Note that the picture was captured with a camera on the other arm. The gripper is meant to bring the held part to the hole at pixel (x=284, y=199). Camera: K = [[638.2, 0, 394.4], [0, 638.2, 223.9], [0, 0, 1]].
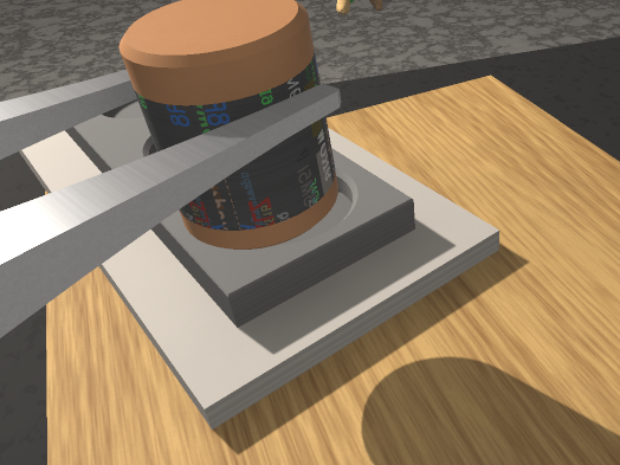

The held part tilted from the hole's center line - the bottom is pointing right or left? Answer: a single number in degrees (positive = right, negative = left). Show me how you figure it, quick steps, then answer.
Bottom at (262,203)
50 mm back along its center line: (218,41)
If it were straight, that would be at (224,39)
The difference has a component of 6.3 px left
At about 4.13 px/mm, that's 6.3 / 4.13 = 1.5 mm
Its rear end leans asin(1.5 / 50) = 2° that way, so its bottom points right
So: 2
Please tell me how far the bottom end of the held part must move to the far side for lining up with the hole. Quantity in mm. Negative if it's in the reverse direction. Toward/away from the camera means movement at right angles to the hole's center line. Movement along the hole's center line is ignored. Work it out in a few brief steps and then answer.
Bottom at (262,203), hole at (284,199)
Gap along the axis ≈ 24.0 mm
Pushed straight in, it lands at (276,265)
Its miss has a component of 62.8 px to the near side
Scale that way ≈ 1.72 px/mm
Offset = 62.8 / 1.72 = 36.5 mm
So: 36.5
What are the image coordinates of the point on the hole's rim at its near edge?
(294,239)
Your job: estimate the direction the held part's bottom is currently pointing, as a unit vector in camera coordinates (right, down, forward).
[0.09, 0.78, 0.62]
